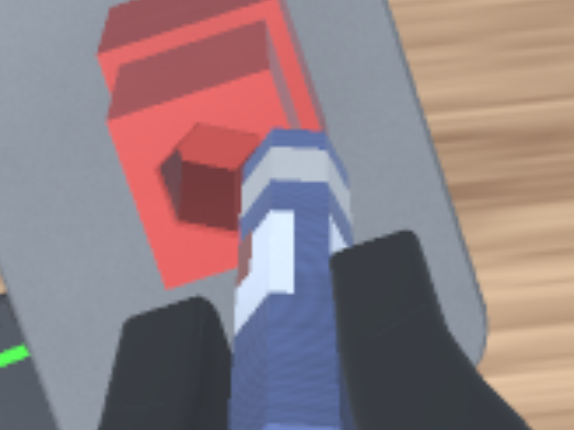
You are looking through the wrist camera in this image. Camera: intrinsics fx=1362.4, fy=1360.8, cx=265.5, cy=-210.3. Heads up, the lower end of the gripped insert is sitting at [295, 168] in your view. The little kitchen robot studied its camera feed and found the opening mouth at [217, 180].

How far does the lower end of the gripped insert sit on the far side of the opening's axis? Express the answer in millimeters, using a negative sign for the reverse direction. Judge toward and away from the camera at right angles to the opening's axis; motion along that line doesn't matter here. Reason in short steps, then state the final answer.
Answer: Tip at [295, 168], opening at [217, 180]
Gap along the axis ≈ 3.1 mm
Pushed straight in, it lands at [293, 155]
Its miss has a component of 20.0 px to the near side
Scale that way ≈ 9.38 px/mm
Offset = 20.0 / 9.38 = 2.1 mm
Answer: -2.1

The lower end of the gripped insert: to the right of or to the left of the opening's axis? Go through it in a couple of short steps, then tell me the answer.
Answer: Tip at [295, 168], opening at [217, 180]
Gap along the axis ≈ 3.1 mm
Pushed straight in, it lands at [293, 155]
Its miss has a component of 77.9 px right
Scale that way ≈ 9.85 px/mm
Offset = 77.9 / 9.85 = 7.9 mm
Answer: Right

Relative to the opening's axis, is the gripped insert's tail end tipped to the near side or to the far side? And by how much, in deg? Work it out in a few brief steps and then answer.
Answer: If it were straight, the gripped insert would be seen about 23° from end-on
It's seen about 31° from end-on
Its tail end leans 31 - 23 = 8° to the far side, so its tip points to the near side
Answer: 8° to the far side

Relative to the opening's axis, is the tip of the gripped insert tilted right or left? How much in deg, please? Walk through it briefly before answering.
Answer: Tip at [295, 168]
30 mm back along its center line: [297, 375]
If it were straight, that would be at [315, 326]
The difference has a component of 19.8 px left
At about 12.85 px/mm, that's 19.8 / 12.85 = 1.5 mm
Its tail end leans asin(1.5 / 30) = 3° that way, so its tip points right
Answer: 3° right

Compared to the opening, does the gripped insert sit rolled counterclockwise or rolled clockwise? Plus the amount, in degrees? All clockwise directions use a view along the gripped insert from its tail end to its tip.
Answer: 8° counterclockwise

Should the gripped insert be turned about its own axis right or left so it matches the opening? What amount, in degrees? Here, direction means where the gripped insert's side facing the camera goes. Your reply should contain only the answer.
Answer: 8° right
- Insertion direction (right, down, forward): [-0.03, -0.13, 0.99]
